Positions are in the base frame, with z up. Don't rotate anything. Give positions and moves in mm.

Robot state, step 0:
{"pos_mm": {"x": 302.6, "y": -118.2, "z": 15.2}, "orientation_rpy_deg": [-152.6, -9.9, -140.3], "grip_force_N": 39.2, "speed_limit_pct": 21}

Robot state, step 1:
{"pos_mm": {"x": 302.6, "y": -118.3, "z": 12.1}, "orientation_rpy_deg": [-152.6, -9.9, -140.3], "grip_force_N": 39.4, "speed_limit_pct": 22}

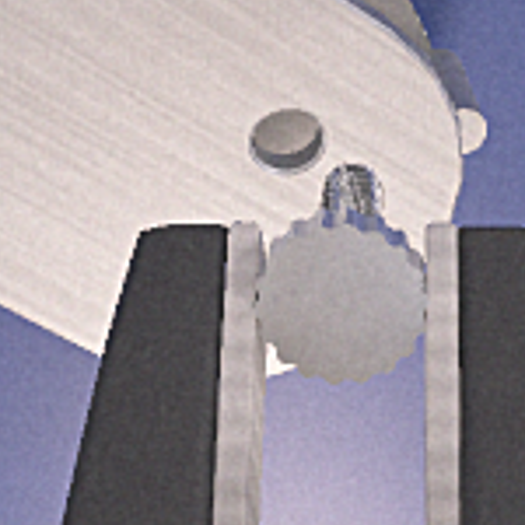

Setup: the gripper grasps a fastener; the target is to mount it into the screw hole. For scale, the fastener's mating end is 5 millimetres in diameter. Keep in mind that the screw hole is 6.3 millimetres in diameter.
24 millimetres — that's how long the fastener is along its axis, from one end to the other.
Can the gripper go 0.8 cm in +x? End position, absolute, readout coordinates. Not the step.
{"x": 310.6, "y": -118.3, "z": 12.1}
